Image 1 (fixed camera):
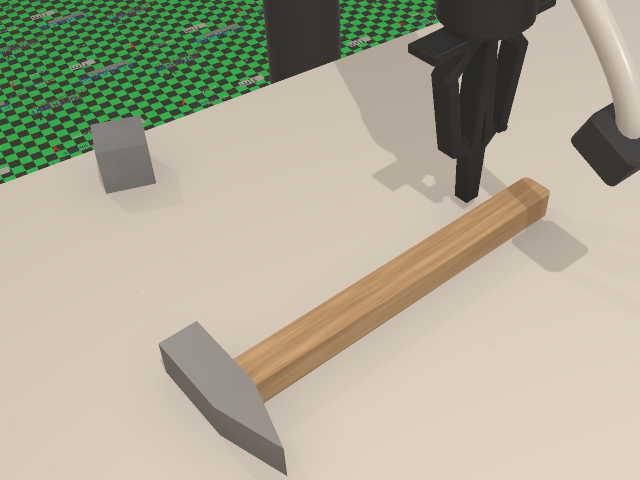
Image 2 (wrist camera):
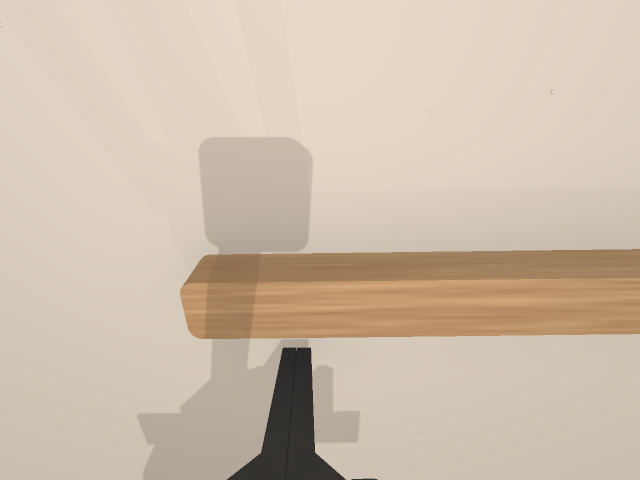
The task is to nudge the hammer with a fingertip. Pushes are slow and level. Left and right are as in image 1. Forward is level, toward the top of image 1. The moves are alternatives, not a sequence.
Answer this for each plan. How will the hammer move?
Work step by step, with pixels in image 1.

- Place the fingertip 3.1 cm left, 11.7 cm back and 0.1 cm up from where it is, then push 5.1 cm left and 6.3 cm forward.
Center of mass: (248, 372)
Path: (437, 328) to (345, 253)
Looking along the push, its line passes 10.1 cm right of the center of mass.
Pushing on the right turns it counterclockwise.
Answer: It slides, and turns counterclockwise by about 25° (seen from above).

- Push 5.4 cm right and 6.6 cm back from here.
Center of mass: (248, 372)
Path: (466, 195) to (567, 263)
Looking along the push, its line passes 19.9 cm left of the center of mass.
Pushing on the left turns it clockwise.
Answer: It slides, and turns clockwise by about 20° (seen from above).

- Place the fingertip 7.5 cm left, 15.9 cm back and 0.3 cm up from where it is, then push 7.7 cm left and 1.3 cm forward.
Center of mass: (248, 372)
Path: (363, 389) to (221, 373)
Looking along the push, its line passes 0.2 cm left of the center of mass.
That leaves almost no lever to turn it.
Answer: It slides along with almost no turn.

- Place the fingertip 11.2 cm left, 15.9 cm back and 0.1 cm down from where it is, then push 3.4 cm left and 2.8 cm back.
Center of mass: (248, 372)
Path: (294, 395) to (227, 440)
Looking along the push, its line passes 2.5 cm left of the center of mass.
Pushing on the left turns it clockwise.
Answer: It slides, and turns clockwise by about 25° (seen from above).

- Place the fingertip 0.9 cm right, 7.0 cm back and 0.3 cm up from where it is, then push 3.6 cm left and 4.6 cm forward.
Center of mass: (248, 372)
Path: (495, 266) to (429, 218)
Looking along the push, its line passes 16.2 cm right of the center of mass.
Pushing on the right turns it counterclockwise.
Answer: It slides, and turns counterclockwise by about 15° (seen from above).
